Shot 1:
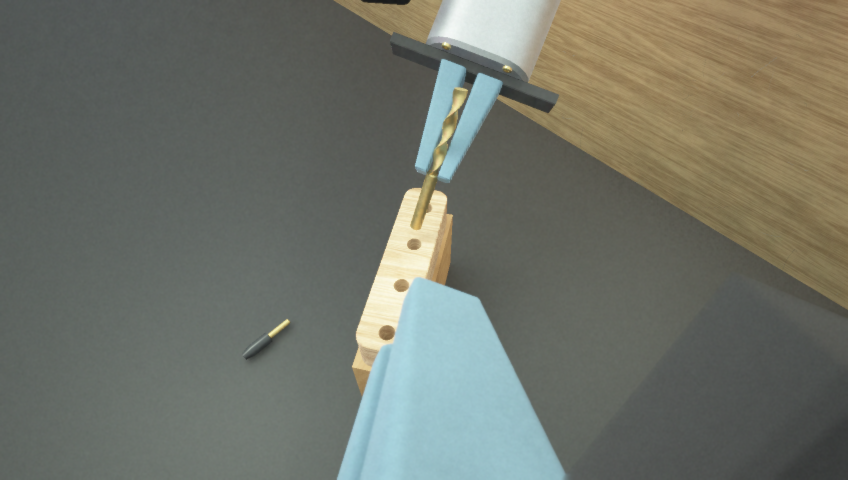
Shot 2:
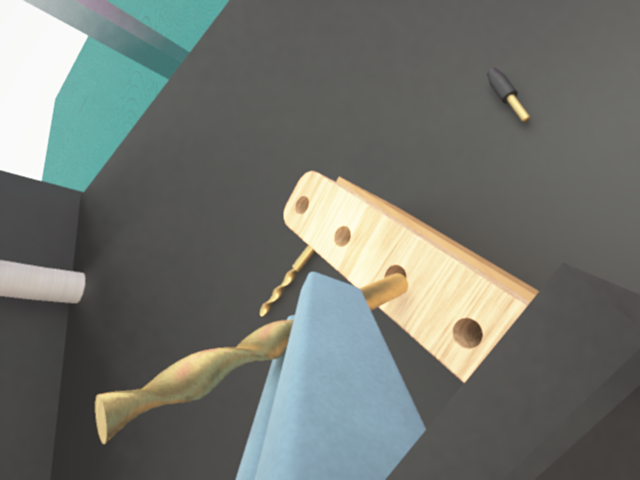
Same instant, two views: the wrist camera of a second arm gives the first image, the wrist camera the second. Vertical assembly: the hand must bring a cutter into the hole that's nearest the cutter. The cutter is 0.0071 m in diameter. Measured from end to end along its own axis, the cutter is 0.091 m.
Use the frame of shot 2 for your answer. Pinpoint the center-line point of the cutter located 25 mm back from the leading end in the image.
(359, 302)
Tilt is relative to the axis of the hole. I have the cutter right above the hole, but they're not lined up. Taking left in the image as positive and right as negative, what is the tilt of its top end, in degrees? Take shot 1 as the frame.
-16°
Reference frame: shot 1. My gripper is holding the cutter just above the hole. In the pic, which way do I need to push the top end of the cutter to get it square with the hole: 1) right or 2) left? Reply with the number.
2
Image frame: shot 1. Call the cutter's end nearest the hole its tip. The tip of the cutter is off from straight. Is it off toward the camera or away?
toward
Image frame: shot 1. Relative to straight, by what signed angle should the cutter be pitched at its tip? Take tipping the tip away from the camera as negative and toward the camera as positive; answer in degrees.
-10°
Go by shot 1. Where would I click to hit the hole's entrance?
(414, 244)
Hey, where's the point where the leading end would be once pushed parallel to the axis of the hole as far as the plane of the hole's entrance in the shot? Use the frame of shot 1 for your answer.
(415, 235)
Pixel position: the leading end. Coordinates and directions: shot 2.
(399, 283)
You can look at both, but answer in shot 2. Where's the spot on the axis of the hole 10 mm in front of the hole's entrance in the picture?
(379, 273)
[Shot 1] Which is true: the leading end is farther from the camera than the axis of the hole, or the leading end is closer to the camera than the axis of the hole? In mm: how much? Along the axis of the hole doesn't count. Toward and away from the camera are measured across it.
7 mm farther
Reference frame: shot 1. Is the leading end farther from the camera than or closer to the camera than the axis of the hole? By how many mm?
7 mm farther
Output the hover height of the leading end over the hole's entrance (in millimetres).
8
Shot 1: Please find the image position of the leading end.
(415, 227)
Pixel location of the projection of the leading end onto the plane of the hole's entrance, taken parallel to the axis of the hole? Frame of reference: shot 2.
(411, 286)
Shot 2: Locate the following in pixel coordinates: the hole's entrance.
(395, 277)
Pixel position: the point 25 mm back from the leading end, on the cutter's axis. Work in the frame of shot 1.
(426, 195)
